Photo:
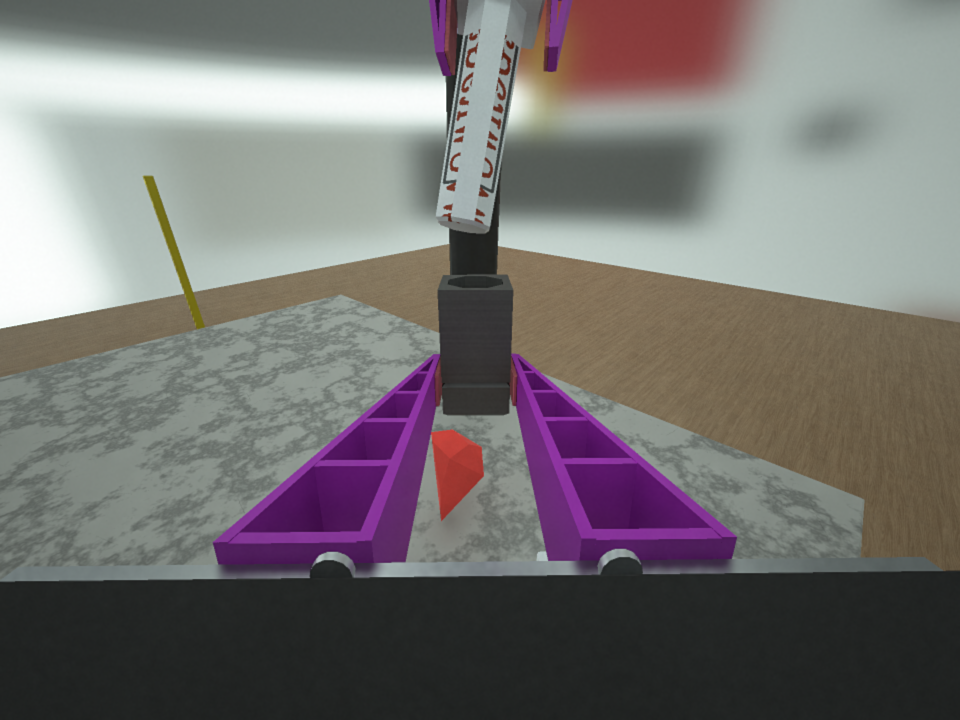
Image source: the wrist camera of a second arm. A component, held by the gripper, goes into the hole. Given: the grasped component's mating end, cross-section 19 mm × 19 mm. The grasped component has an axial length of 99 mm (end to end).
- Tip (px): (462, 227)
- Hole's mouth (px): (475, 281)
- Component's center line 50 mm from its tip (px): (487, 75)
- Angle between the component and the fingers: 10°
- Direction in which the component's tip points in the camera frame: [-0.17, 0.97, 0.14]
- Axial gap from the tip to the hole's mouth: 17.7 mm
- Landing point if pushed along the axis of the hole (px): (463, 277)
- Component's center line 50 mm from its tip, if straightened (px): (459, 54)
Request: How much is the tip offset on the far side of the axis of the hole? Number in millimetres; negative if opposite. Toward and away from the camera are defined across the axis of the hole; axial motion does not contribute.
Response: 7.9
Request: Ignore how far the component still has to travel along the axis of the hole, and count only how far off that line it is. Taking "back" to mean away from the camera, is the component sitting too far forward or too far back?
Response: too far back
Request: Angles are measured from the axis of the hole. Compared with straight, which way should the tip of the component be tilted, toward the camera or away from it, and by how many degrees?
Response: Away from the camera, 15°
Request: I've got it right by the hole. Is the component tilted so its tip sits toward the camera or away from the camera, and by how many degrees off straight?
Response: Tip toward the camera, 15°
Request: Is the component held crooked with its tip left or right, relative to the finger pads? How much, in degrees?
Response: Left, 8°
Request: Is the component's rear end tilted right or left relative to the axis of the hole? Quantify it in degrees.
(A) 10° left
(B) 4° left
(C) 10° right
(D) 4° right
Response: C
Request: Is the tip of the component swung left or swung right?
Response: It's swung left.
